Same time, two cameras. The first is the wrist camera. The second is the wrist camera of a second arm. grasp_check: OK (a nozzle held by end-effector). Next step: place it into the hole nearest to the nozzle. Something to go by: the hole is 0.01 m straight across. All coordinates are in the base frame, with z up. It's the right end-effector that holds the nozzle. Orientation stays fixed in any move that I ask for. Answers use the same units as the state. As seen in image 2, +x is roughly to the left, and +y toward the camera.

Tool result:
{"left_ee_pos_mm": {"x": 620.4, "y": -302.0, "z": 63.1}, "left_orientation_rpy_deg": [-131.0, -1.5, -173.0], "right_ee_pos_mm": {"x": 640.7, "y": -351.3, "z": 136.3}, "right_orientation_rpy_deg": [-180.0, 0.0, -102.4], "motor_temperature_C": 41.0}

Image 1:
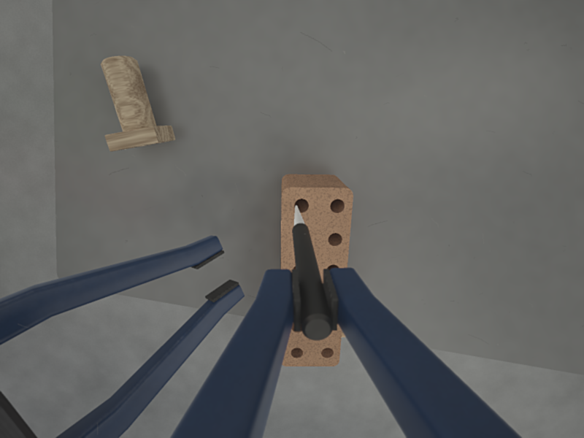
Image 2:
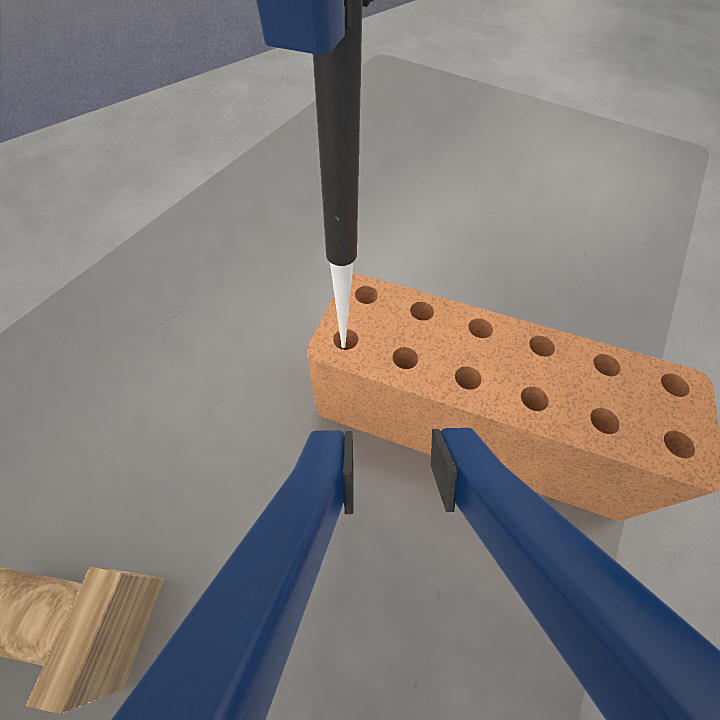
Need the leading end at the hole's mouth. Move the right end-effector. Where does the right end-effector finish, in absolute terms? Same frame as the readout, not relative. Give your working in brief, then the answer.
Now at {"x": 640.7, "y": -351.3, "z": 136.3}
Move by {"x": -0.4, "y": -3.6, "z": -0.1}
x: 640.7 - 0.4 = 640.3
y: -351.3 - 3.6 = -354.9
z: 136.3 - 0.1 = 136.2
Answer: {"x": 640.3, "y": -354.9, "z": 136.2}
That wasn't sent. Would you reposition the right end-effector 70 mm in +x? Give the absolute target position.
{"x": 710.7, "y": -351.3, "z": 136.3}
